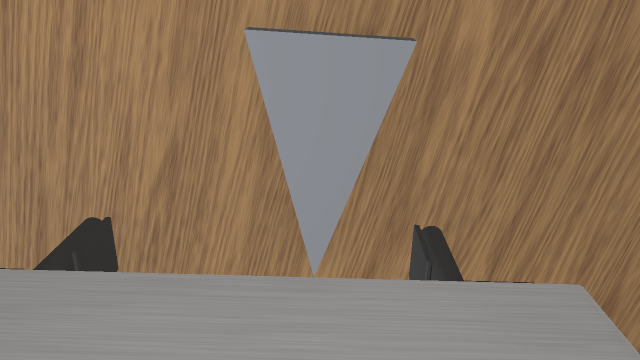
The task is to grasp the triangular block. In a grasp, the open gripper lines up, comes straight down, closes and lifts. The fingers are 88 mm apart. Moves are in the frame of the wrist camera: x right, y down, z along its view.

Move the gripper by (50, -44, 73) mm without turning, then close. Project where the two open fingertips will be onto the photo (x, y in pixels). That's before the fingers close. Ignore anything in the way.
(294, 123) and (491, 128)

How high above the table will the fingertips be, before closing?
7 mm

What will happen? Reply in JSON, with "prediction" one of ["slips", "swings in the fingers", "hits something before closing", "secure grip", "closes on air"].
{"prediction": "hits something before closing"}

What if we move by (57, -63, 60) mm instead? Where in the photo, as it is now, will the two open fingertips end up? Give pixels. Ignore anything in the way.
(310, 74) and (520, 79)
